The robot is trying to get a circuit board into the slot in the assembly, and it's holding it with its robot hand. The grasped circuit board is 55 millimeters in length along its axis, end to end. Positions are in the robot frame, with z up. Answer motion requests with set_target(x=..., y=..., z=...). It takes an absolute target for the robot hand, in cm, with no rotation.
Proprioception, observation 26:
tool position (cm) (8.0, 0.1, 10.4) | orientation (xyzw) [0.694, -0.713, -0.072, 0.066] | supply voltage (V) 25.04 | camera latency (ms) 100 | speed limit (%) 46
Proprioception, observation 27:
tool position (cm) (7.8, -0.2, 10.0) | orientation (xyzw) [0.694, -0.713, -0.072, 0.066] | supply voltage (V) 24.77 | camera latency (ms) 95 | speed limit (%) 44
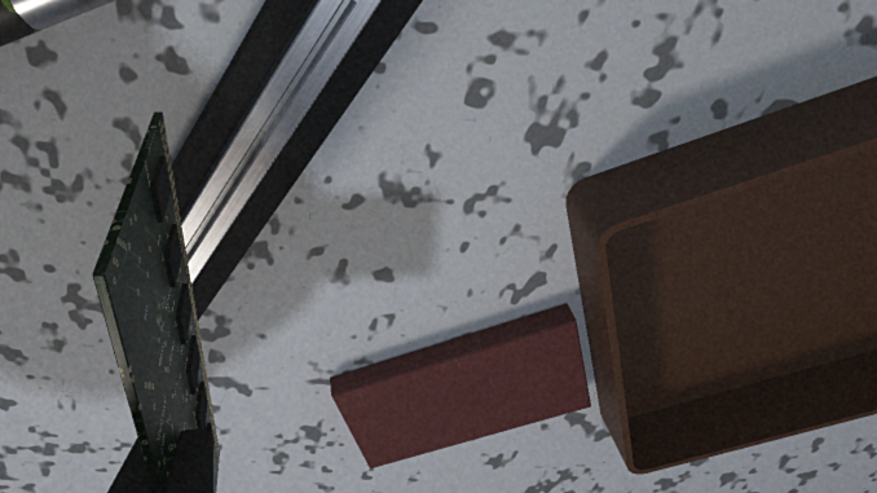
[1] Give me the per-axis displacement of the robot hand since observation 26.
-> (-0.2, -0.3, -0.4)

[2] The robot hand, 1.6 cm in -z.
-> set_target(x=7.8, y=-0.2, z=8.4)

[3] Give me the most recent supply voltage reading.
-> 24.77 V

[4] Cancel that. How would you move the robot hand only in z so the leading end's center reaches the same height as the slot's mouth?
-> set_target(x=7.8, y=-0.2, z=5.7)
